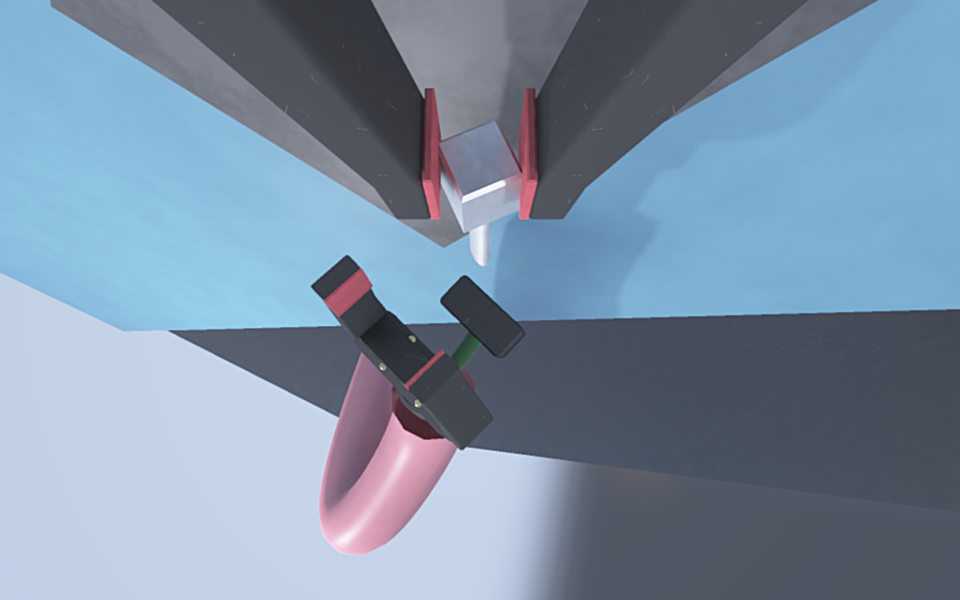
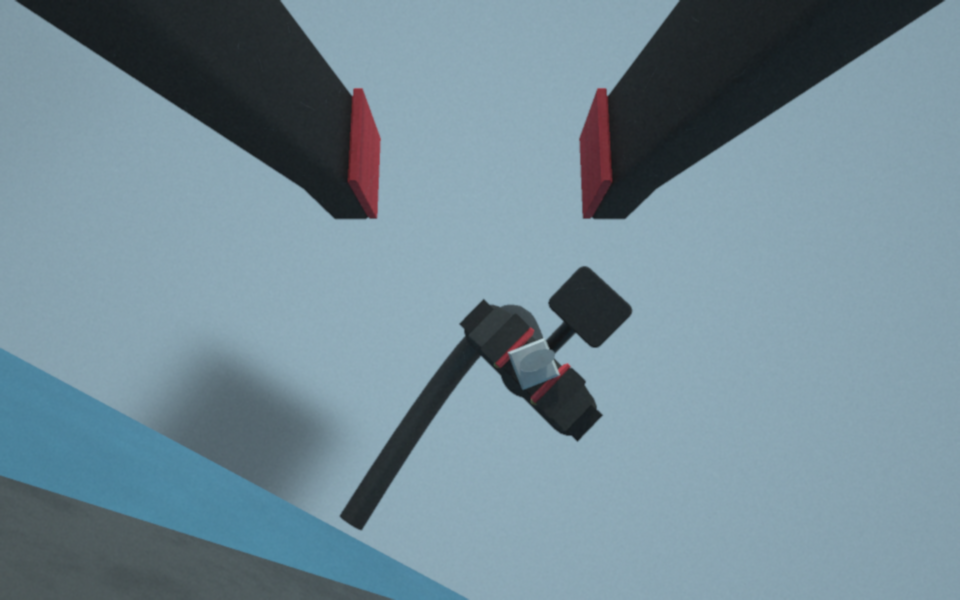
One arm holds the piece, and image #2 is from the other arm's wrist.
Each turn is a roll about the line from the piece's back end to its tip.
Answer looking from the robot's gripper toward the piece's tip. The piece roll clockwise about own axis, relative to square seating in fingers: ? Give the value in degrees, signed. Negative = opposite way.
-24
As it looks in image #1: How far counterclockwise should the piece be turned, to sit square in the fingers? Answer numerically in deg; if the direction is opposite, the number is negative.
-24
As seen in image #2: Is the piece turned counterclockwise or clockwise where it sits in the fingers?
Clockwise
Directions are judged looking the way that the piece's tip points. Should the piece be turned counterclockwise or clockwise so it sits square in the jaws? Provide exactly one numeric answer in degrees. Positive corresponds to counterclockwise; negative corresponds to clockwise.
-24
